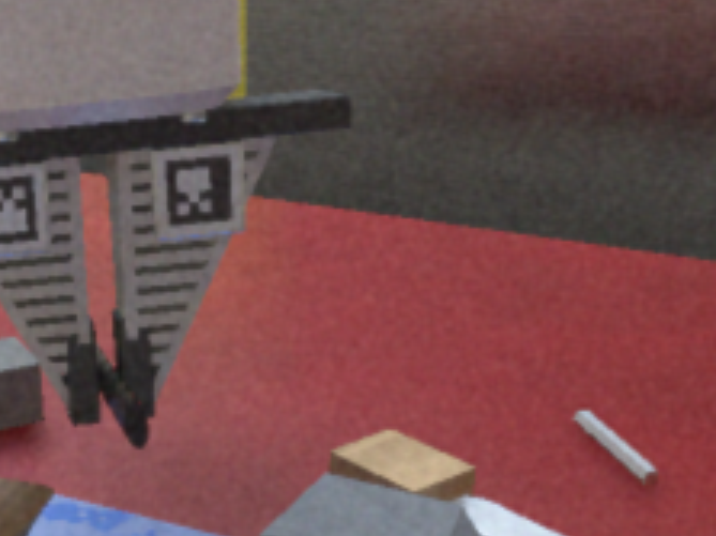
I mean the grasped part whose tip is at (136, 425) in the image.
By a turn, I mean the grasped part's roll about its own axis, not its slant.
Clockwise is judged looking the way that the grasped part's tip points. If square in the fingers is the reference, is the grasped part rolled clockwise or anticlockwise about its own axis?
Clockwise
